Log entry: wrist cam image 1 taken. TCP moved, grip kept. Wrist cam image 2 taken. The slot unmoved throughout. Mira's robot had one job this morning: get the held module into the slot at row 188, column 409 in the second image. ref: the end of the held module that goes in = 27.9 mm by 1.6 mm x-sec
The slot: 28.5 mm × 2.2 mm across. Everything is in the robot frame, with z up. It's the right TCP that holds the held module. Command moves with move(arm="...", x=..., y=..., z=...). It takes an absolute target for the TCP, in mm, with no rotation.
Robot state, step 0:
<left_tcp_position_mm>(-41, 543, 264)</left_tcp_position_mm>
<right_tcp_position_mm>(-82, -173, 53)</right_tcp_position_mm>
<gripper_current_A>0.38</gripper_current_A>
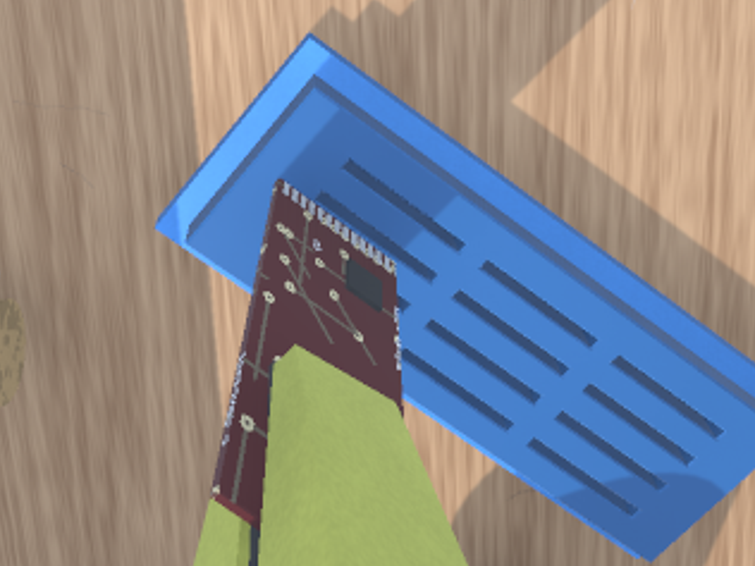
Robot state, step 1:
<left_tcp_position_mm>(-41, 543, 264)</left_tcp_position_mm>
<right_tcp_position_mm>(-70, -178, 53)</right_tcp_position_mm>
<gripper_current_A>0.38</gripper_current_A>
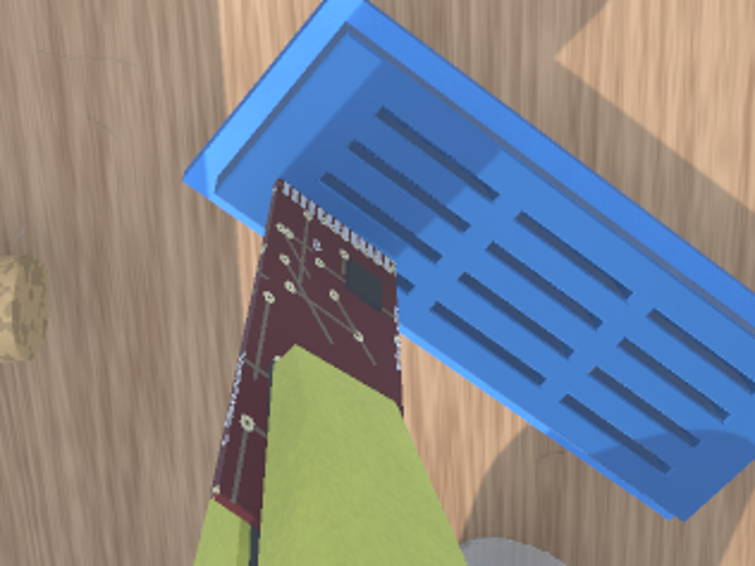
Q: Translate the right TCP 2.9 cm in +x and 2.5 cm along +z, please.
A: move(arm="right", x=-41, y=-178, z=78)
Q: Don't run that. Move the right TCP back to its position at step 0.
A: move(arm="right", x=-82, y=-173, z=53)
